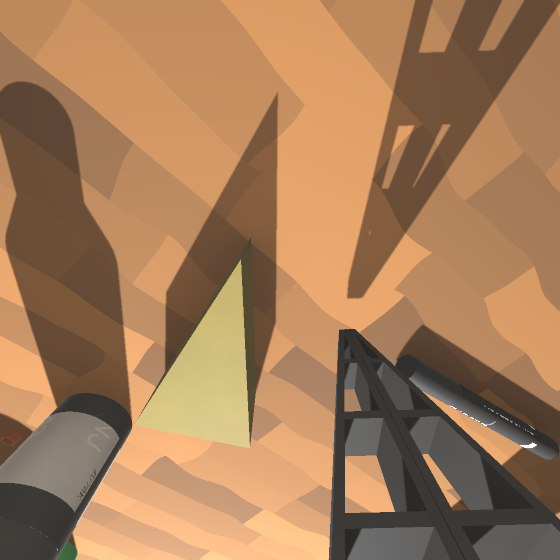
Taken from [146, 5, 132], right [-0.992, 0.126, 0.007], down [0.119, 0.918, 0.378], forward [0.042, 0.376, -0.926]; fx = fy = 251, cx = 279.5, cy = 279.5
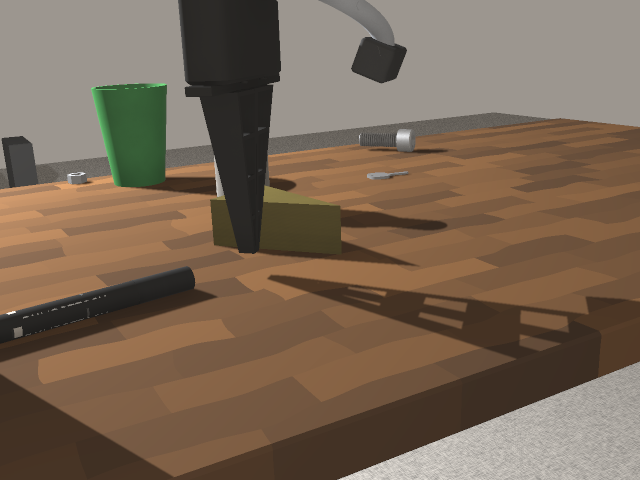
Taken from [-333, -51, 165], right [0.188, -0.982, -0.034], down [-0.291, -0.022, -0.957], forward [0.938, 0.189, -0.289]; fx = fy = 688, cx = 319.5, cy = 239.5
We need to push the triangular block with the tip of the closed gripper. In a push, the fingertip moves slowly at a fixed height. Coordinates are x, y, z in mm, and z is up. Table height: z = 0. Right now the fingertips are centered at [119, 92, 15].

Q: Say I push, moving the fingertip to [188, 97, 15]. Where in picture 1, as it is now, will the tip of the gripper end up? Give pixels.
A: [226, 358]

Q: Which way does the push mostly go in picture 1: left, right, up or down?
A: left

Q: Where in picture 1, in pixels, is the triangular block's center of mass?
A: [215, 362]

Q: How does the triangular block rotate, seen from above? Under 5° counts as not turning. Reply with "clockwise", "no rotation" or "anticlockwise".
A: no rotation

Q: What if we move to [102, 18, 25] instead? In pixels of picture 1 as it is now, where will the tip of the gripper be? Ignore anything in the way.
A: [391, 197]

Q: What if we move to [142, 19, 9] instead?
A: [290, 207]

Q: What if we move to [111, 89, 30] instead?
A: [370, 348]
